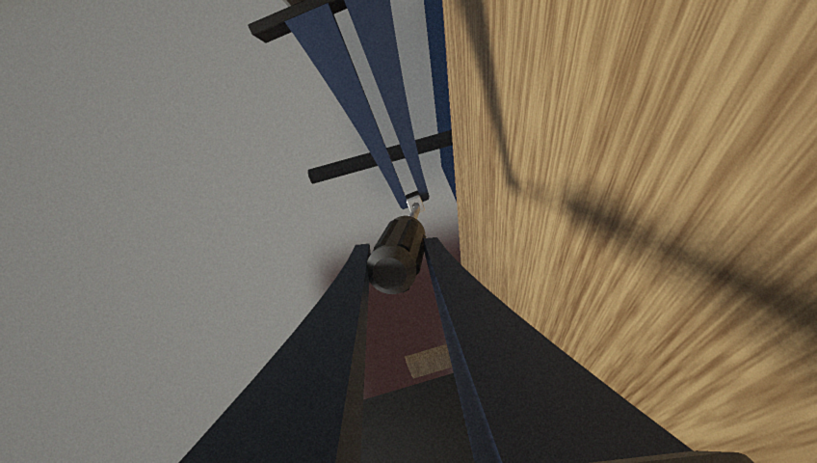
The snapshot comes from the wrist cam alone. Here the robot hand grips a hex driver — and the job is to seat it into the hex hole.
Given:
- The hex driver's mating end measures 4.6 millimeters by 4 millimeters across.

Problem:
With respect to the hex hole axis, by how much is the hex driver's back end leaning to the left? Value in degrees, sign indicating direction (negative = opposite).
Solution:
+8
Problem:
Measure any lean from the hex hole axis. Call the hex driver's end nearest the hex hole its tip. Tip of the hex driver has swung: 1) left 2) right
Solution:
2
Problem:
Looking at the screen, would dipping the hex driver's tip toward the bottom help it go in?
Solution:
Yes
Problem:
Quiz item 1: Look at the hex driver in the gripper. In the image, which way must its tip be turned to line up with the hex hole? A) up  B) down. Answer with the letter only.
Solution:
B
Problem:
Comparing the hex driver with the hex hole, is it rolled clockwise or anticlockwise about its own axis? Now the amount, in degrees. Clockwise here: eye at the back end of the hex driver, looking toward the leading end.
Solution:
Hard to tell from this view: probably between 24° clockwise and 7° anticlockwise. I'd look again from closer, or from another side.
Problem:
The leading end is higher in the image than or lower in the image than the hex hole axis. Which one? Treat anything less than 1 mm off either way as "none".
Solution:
none
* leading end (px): (416, 208)
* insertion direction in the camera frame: [-0.03, -0.23, 0.97]
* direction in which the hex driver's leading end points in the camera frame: [0.11, -0.27, 0.96]
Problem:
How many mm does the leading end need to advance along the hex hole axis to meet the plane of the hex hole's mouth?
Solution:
Can't tell exactly when looking along the axis: roughly 0 to 18 mm. A side view would settle it.
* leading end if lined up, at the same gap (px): (416, 208)
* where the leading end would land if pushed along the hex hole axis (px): (415, 205)
